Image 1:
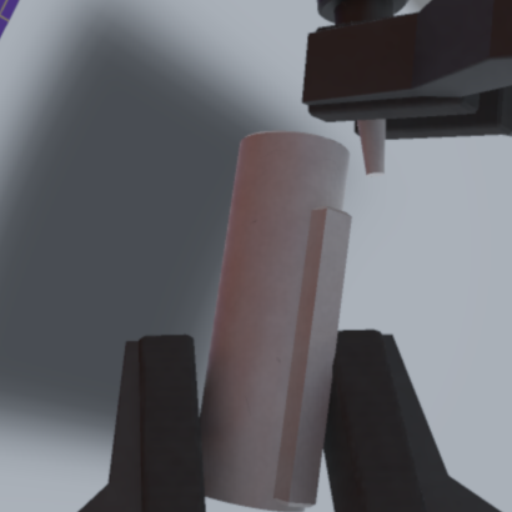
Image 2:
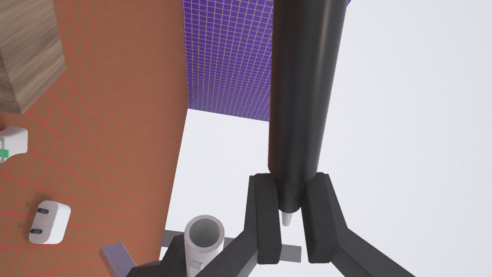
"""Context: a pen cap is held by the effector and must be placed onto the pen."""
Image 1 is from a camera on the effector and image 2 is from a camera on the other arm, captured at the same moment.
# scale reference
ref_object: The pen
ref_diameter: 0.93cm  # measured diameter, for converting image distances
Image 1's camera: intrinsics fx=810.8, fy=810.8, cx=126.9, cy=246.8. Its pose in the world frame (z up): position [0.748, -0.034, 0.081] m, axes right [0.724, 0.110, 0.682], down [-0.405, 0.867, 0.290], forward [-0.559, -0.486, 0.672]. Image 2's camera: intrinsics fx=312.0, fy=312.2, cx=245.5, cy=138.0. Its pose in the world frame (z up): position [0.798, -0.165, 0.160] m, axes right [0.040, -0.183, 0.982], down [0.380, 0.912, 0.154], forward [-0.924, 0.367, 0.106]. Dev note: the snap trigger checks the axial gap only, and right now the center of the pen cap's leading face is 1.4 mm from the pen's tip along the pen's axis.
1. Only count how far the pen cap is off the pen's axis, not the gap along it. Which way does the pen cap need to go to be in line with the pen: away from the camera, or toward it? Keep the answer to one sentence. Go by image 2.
It needs to go away from the camera.
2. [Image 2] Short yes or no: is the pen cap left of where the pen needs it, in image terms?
Yes
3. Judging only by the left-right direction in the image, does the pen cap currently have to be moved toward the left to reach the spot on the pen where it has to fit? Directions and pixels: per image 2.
No
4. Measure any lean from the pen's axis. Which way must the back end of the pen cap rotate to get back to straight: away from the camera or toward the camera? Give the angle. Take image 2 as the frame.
Toward the camera, 8°
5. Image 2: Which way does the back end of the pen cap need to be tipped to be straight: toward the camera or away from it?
The back end needs to be tipped toward the camera.
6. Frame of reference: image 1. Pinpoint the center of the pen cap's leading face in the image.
[294, 147]
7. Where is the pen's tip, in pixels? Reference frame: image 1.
[375, 174]
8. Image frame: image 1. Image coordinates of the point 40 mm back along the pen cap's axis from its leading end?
[251, 463]
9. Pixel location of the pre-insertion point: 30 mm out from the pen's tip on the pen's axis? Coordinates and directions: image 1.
[389, 368]
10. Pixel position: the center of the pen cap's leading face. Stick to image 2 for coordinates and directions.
[204, 232]
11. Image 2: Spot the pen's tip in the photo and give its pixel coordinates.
[286, 223]
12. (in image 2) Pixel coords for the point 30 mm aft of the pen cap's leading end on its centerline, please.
[203, 264]
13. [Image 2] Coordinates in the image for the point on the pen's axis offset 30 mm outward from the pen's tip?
[281, 266]
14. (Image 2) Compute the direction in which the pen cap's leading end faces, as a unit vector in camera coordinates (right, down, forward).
[0.11, -0.67, -0.73]
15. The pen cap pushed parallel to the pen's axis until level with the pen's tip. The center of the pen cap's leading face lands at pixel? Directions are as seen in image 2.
[204, 230]
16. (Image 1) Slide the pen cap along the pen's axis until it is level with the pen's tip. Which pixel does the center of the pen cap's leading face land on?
[294, 137]
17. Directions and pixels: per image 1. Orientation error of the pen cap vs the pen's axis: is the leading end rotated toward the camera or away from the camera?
Away
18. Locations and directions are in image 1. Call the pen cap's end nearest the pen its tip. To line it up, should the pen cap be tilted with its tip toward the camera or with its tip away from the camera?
Tilt it 3° with its tip toward the camera.
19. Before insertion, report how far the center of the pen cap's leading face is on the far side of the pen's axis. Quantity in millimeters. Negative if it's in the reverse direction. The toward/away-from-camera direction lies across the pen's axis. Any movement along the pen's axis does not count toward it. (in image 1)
-26.2
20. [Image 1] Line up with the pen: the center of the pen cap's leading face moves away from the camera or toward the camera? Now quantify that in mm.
Away, 26.2 mm
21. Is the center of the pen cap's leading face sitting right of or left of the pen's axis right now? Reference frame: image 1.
Left
